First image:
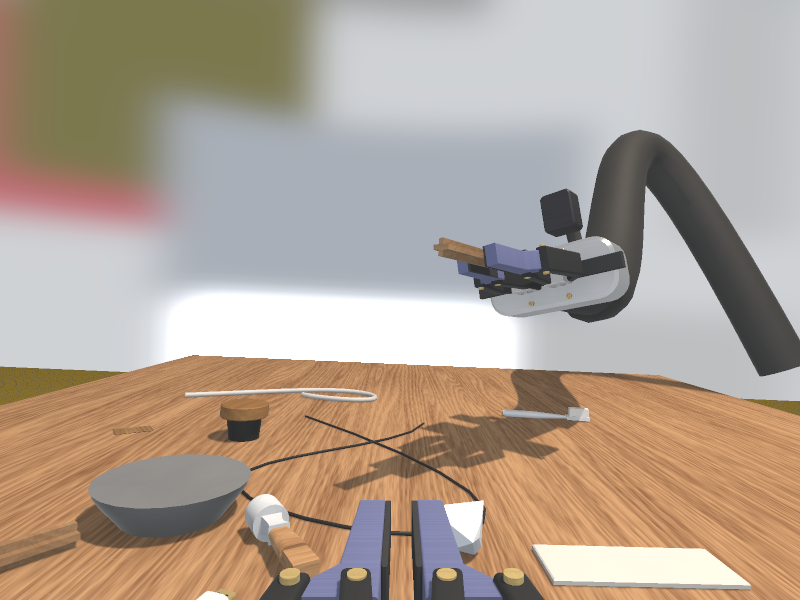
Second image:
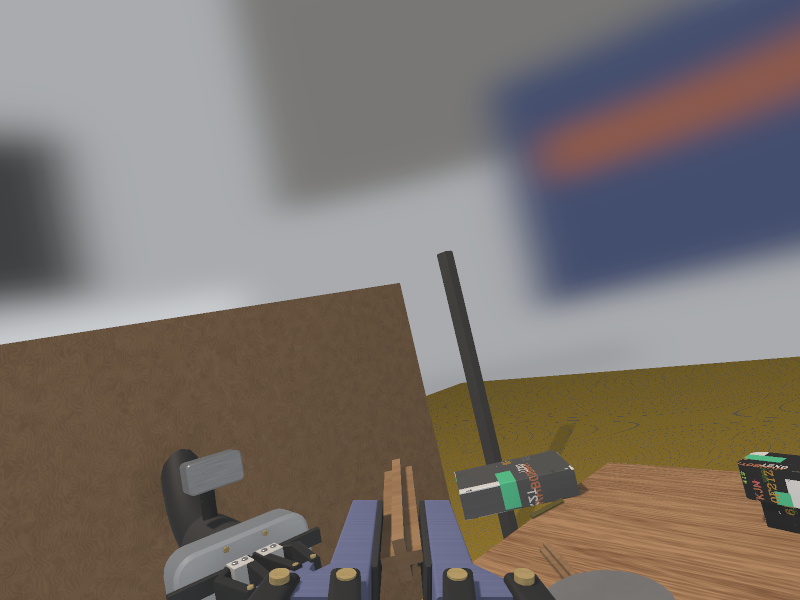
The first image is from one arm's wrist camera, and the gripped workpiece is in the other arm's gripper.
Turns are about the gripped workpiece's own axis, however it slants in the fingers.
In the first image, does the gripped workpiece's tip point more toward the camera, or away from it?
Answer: toward
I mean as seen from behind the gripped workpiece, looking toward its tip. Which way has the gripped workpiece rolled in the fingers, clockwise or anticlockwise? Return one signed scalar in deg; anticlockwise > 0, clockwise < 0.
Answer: 13
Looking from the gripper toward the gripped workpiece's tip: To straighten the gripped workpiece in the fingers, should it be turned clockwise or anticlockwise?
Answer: clockwise
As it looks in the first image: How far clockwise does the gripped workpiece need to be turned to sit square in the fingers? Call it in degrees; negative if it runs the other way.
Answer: -13
